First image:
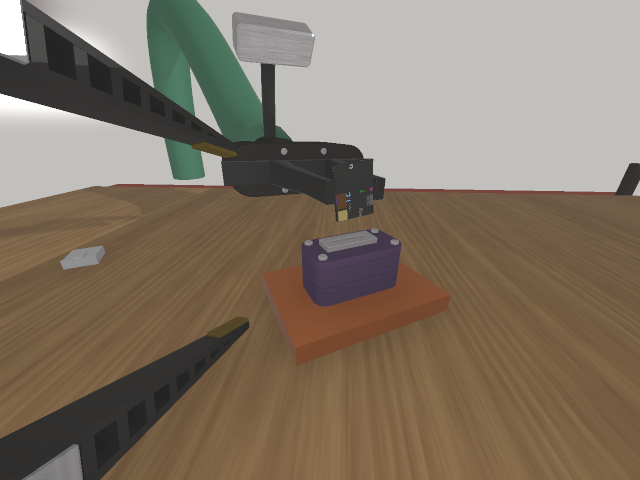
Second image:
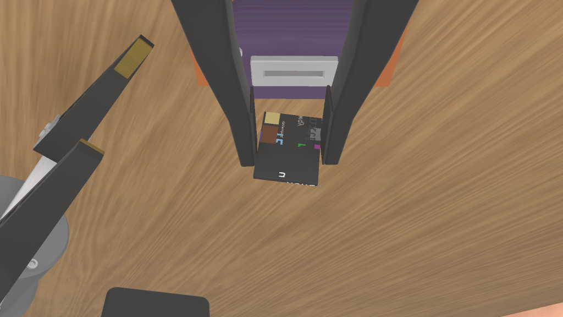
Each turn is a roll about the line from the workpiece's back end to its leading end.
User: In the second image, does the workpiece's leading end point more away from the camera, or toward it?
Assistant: Away
